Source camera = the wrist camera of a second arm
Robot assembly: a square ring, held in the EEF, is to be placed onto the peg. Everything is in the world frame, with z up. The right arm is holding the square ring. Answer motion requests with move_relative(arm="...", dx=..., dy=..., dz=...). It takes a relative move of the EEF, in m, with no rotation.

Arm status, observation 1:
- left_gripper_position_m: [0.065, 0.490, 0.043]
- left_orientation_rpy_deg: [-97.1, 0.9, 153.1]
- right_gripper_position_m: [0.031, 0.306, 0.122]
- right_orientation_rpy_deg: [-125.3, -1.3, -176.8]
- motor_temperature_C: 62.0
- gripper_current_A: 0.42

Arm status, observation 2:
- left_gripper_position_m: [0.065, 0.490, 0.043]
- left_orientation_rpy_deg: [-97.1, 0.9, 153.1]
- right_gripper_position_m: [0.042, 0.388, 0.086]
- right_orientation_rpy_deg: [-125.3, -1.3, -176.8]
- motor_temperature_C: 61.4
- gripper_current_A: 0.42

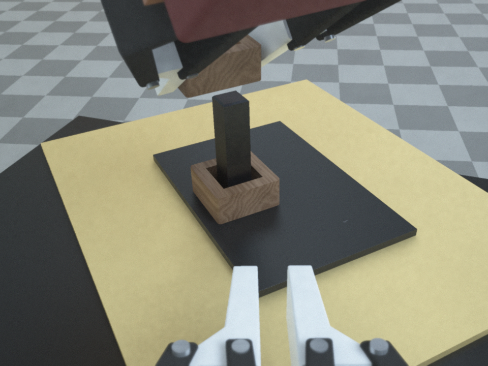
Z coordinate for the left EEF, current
0.043

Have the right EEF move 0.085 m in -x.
move_relative(arm="right", dx=-0.085, dy=0.000, dz=0.000)

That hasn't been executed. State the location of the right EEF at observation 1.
[0.031, 0.306, 0.122]
